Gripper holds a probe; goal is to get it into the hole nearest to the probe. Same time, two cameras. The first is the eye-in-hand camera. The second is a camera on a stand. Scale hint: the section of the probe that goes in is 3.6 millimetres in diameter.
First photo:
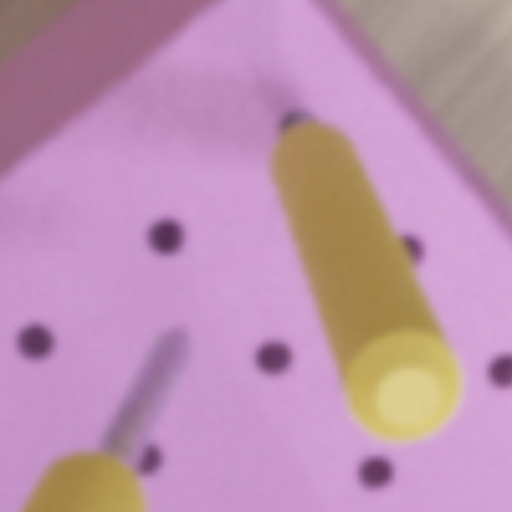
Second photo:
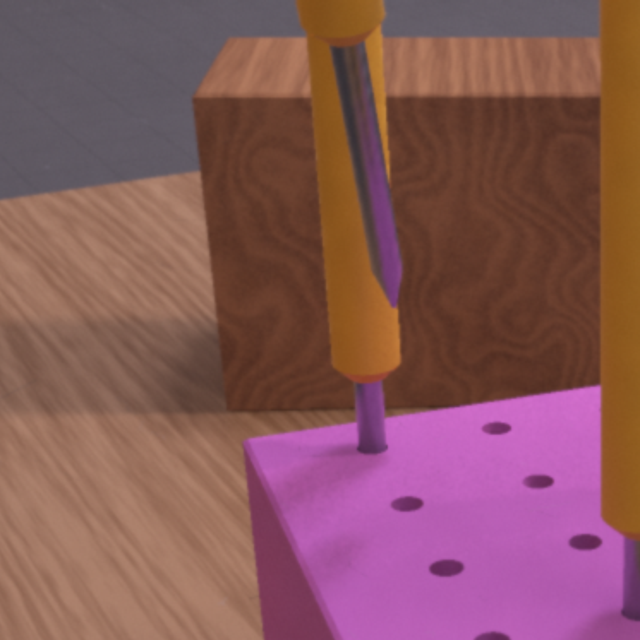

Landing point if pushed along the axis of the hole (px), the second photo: (405, 503)
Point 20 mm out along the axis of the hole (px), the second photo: (398, 354)
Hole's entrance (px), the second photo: (407, 504)
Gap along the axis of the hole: 26.0 mm

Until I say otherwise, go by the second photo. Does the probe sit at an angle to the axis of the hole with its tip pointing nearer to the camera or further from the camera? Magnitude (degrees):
Further, 14°

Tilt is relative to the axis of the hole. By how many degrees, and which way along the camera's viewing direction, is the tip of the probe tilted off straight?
14° away from the camera

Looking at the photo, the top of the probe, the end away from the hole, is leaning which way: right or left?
left

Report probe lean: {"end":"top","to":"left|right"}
{"end":"top","to":"left"}
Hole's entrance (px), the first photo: (166, 237)
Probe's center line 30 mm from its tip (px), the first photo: (109, 468)
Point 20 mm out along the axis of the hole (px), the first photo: (179, 306)
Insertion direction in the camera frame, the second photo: [-0.02, 0.89, 0.46]
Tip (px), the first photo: (183, 328)
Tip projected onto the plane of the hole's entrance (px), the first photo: (166, 235)
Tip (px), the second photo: (393, 306)
